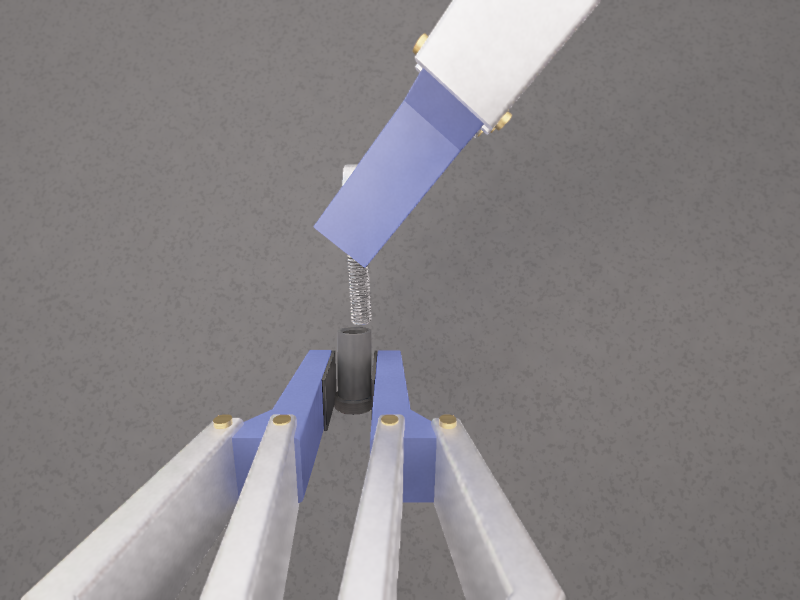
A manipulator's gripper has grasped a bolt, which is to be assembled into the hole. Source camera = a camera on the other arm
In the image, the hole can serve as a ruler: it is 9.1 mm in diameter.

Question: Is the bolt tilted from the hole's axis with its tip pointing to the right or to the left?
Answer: right
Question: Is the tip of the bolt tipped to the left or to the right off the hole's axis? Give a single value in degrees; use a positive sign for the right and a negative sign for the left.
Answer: 3
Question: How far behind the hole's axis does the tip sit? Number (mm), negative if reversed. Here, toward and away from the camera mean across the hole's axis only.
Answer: 2.5
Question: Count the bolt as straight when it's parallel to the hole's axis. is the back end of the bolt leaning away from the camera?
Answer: no
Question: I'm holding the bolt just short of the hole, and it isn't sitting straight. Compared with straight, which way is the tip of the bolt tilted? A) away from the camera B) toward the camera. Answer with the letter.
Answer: A
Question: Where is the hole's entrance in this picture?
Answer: [354, 330]
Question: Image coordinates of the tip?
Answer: [361, 321]
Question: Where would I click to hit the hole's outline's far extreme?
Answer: [354, 327]
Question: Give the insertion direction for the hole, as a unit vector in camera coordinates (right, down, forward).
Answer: [-0.01, 0.99, 0.15]
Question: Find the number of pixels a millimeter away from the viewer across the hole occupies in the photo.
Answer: 0.6
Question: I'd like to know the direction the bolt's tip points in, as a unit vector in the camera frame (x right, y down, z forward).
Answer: [0.02, 0.94, 0.35]
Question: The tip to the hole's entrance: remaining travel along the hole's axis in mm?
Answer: 3.1 mm
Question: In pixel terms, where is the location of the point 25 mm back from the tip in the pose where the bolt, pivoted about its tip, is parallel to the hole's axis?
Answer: [361, 256]
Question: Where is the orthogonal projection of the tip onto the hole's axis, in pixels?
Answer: [354, 322]
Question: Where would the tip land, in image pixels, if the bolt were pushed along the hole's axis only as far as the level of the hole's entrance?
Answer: [361, 329]
